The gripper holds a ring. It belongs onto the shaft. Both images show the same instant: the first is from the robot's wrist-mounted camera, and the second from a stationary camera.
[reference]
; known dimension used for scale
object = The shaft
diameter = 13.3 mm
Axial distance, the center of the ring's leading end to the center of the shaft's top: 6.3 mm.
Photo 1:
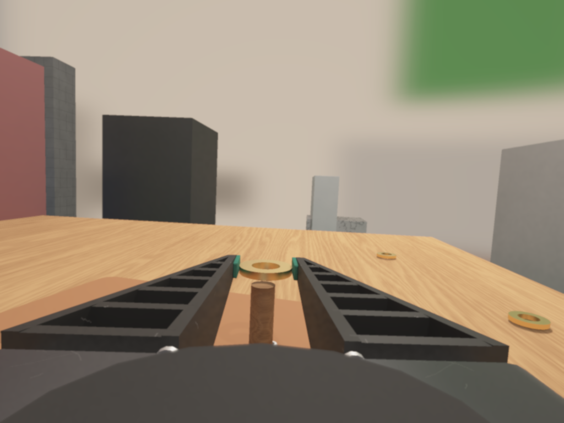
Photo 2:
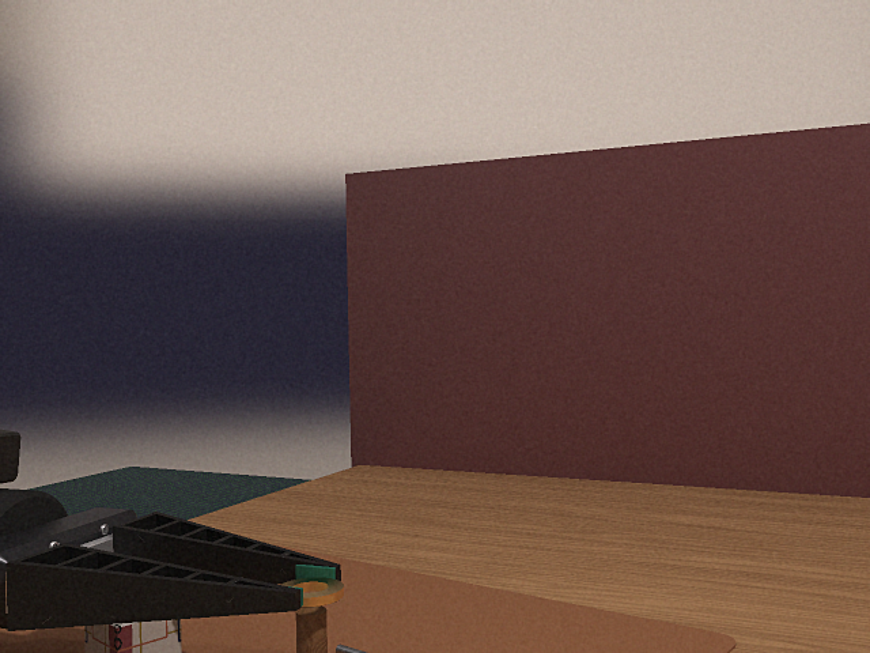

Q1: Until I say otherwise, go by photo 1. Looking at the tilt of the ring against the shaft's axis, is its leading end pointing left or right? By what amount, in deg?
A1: 0°
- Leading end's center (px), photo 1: [265, 273]
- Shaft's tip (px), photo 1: [263, 284]
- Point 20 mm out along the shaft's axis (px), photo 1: [264, 248]
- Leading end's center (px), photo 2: [310, 596]
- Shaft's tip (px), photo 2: [311, 610]
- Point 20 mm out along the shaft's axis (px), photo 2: [310, 564]
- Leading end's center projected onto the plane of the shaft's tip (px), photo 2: [310, 611]
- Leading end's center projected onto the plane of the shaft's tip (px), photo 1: [265, 284]

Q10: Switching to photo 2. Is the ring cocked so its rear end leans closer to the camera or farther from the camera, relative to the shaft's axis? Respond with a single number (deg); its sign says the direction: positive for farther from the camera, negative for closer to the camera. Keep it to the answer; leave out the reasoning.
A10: 0

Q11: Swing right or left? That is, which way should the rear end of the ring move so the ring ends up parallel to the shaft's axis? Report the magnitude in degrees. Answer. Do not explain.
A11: 0°
